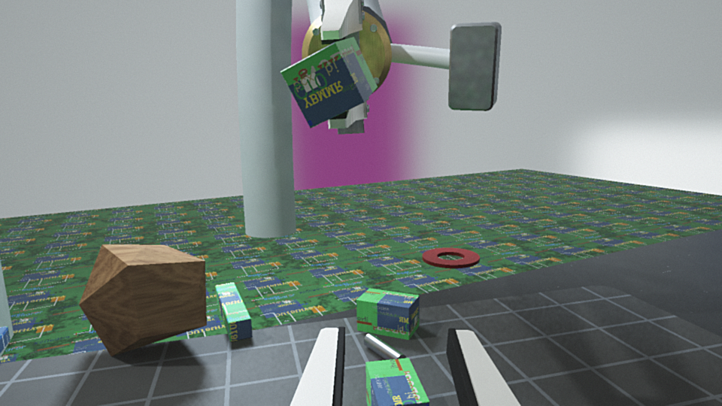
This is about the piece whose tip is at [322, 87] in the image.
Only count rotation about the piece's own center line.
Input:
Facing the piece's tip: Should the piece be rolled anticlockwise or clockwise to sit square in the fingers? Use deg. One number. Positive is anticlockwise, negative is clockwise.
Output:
-24

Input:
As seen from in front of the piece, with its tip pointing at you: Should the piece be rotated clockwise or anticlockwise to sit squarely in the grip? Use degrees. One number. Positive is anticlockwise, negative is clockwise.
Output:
-24

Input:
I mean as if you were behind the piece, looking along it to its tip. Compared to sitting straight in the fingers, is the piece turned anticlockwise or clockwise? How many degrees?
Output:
clockwise, 24°
